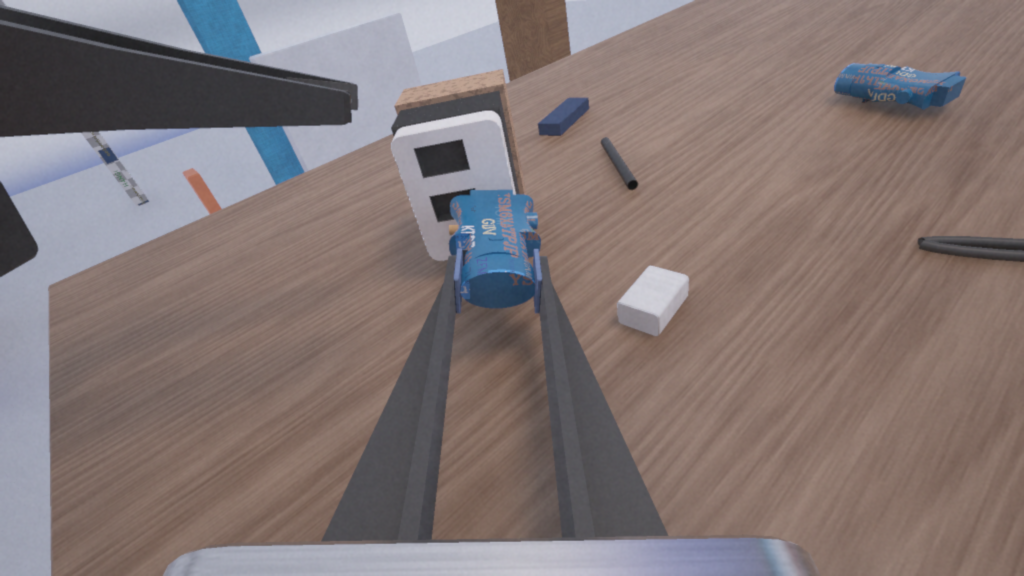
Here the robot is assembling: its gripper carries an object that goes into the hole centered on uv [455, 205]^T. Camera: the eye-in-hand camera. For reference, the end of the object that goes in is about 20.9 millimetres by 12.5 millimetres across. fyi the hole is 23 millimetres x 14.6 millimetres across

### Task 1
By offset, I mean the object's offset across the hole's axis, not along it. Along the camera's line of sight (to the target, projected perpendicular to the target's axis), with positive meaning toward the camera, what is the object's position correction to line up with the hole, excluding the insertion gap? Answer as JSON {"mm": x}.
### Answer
{"mm": -6.1}
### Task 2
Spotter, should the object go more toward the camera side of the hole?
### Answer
No
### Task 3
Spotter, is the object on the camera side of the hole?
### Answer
Yes
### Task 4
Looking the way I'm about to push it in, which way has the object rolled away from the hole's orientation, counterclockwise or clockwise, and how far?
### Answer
Clockwise, 12°.
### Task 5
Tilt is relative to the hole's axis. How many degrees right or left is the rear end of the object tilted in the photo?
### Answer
4° right.
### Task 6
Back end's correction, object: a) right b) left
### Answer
b
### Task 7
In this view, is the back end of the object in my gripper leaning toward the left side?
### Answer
No
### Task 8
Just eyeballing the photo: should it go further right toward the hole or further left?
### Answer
It should go further left.
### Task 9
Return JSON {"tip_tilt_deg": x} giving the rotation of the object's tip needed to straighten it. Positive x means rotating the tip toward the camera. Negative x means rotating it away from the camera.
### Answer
{"tip_tilt_deg": -5}
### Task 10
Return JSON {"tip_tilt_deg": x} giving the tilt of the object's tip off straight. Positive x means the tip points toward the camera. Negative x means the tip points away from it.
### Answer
{"tip_tilt_deg": 5}
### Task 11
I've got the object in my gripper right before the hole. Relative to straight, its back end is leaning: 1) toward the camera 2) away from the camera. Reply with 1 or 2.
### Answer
2
